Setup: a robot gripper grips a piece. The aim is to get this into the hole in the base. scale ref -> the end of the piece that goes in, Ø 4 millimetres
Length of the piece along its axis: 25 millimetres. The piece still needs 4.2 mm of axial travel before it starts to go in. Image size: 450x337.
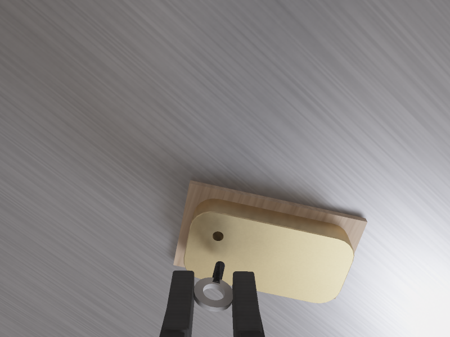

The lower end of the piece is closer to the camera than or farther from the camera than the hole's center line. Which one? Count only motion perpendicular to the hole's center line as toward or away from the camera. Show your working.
Tip at (220, 264), hole at (218, 236)
Gap along the axis ≈ 4.2 mm
Pushed straight in, it lands at (220, 258)
Its miss has a component of 21.8 px farther from the camera
Scale that way ≈ 2.04 px/mm
Offset = 21.8 / 2.04 = 10.7 mm
Answer: Farther
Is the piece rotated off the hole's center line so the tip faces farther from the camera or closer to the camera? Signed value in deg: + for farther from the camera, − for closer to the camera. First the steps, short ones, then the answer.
If it were straight, the piece would be seen about 36° from end-on
It's seen about 40° from end-on
Its back end leans 40 - 36 = 4° farther from the camera, so its tip points closer to the camera
Answer: -4
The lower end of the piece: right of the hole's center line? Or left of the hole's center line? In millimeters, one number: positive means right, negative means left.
2.3
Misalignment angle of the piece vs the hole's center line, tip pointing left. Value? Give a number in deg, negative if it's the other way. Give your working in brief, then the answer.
Tip at (220, 264)
20 mm back along its center line: (212, 299)
If it were straight, that would be at (216, 297)
The difference has a component of 4.4 px left
At about 2.75 px/mm, that's 4.4 / 2.75 = 1.6 mm
Its back end leans asin(1.6 / 20) = 5° that way, so its tip points right
Answer: -5
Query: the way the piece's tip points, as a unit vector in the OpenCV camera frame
[0.15, -0.45, 0.88]
